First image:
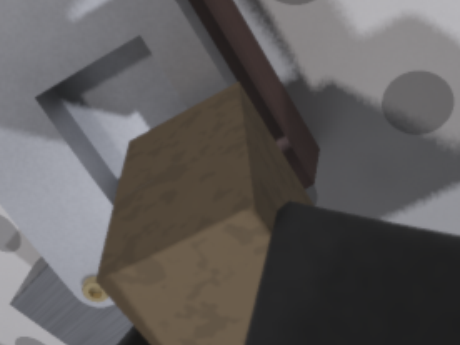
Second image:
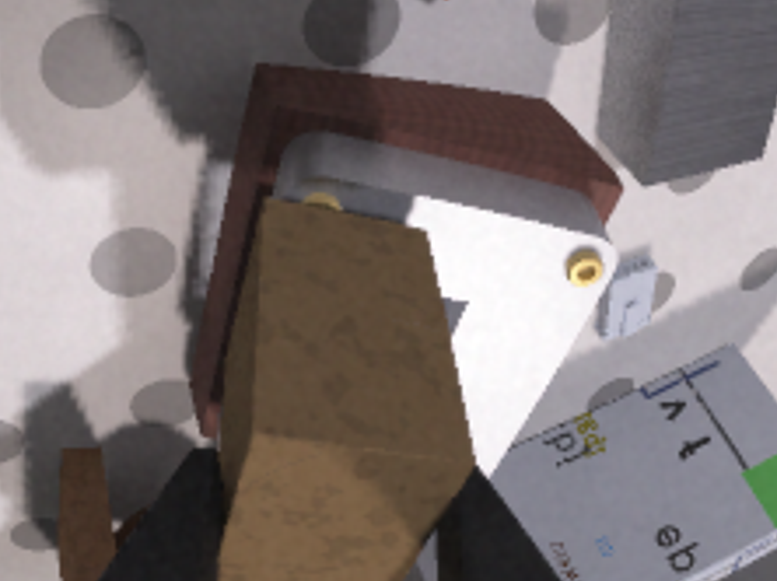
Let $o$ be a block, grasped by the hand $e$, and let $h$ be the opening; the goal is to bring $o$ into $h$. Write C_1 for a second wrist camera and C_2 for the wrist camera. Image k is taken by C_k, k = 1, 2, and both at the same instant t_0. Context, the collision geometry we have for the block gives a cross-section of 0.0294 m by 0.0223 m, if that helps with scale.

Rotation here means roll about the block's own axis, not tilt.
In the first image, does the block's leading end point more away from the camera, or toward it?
away

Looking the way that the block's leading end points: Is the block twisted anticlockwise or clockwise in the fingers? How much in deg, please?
14 deg clockwise

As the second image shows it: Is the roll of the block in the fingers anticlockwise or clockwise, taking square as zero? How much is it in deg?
14 deg clockwise

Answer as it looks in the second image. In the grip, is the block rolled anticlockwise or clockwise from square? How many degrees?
14 deg clockwise

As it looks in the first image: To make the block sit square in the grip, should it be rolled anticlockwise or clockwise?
anticlockwise
